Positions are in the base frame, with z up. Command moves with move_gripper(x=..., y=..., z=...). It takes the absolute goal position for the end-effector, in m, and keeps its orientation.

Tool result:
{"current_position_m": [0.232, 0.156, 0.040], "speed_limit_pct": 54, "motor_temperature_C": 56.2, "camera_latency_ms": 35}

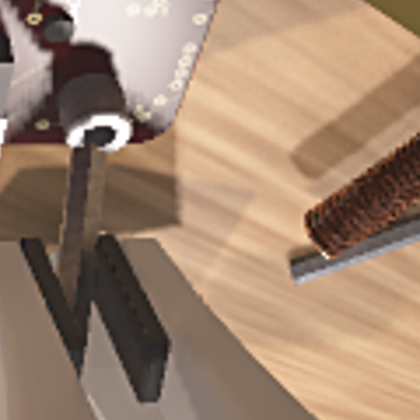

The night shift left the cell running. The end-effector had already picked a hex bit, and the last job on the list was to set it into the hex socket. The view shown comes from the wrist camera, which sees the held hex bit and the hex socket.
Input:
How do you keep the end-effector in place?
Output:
move_gripper(x=0.232, y=0.156, z=0.040)
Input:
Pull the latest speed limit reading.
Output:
54%
